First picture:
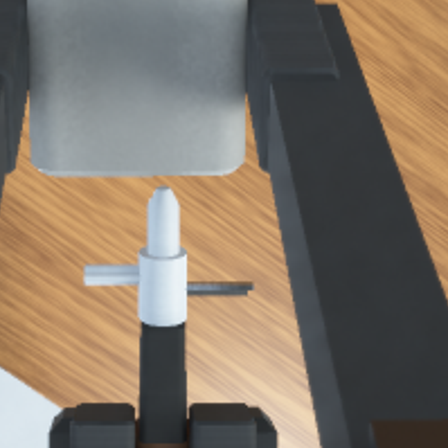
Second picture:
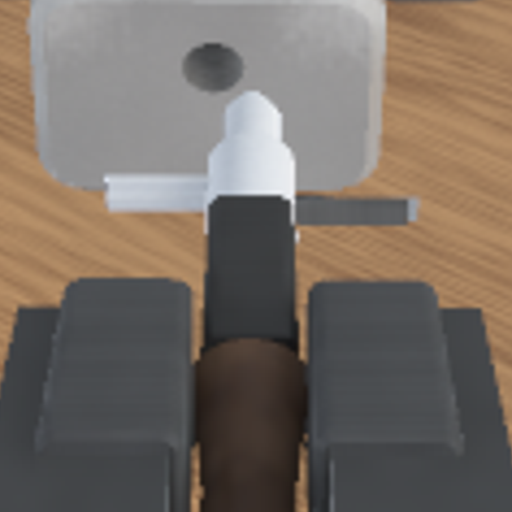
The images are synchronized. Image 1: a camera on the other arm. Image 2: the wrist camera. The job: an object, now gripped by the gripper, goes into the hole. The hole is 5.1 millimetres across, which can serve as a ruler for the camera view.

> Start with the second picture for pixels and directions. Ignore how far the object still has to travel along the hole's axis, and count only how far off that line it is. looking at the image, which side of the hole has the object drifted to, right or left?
right

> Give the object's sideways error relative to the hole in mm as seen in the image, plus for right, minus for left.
+3.1 mm

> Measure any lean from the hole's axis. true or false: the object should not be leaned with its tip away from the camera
true
